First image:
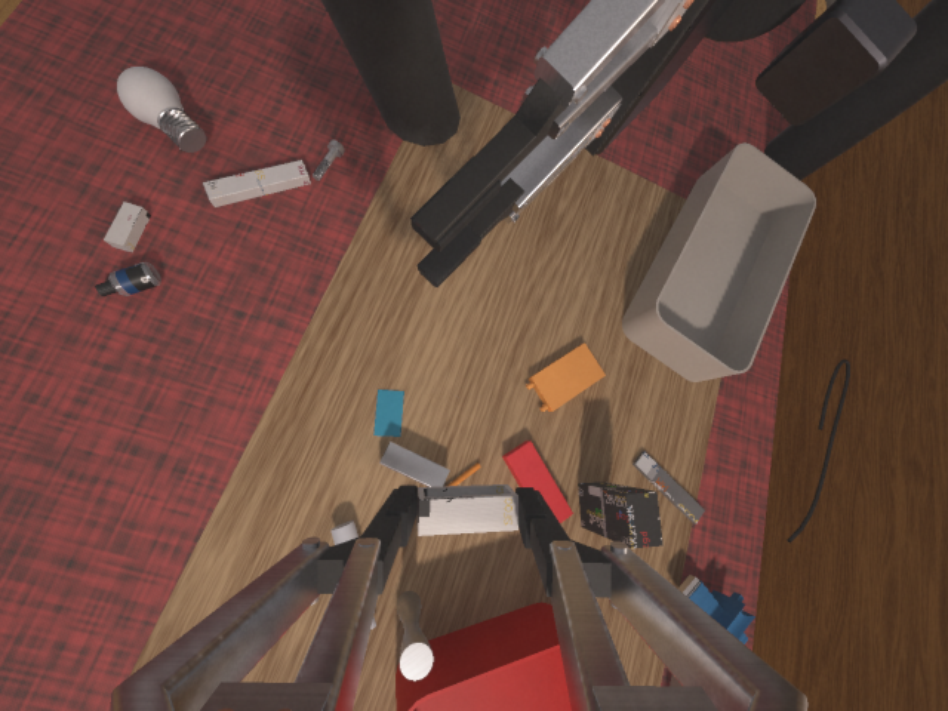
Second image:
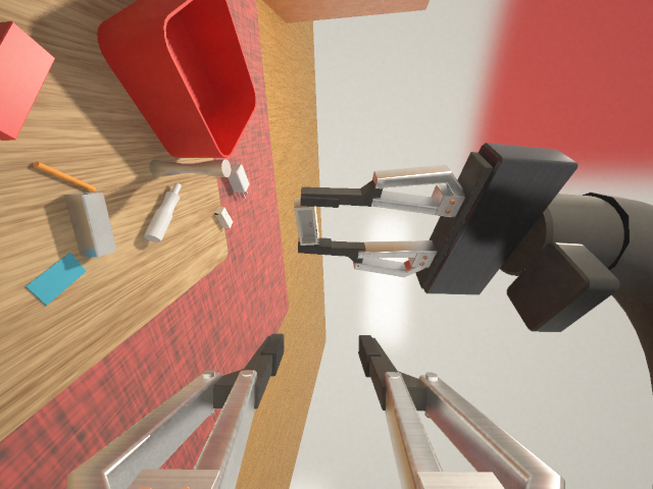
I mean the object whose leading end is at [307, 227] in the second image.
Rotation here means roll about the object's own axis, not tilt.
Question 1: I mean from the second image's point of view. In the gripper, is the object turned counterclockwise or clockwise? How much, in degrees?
Counterclockwise, 9.9°
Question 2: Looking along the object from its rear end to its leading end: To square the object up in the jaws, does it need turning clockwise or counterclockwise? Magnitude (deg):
Counterclockwise, 9.9°
